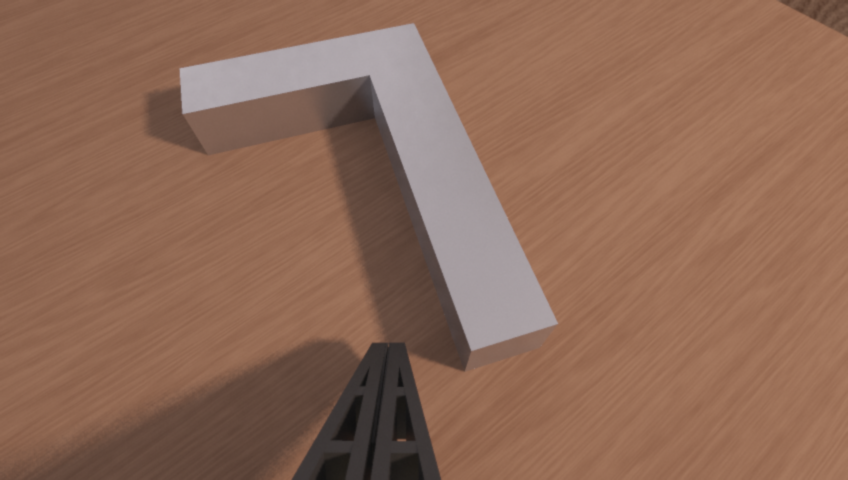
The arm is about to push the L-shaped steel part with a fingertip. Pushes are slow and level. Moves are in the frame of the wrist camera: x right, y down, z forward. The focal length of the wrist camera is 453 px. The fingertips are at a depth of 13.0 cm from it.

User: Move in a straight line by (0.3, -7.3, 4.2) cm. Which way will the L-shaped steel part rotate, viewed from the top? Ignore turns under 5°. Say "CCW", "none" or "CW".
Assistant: CCW

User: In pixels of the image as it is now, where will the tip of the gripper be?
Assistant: (406, 137)

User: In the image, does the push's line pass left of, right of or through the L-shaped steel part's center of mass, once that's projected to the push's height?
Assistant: Right of it
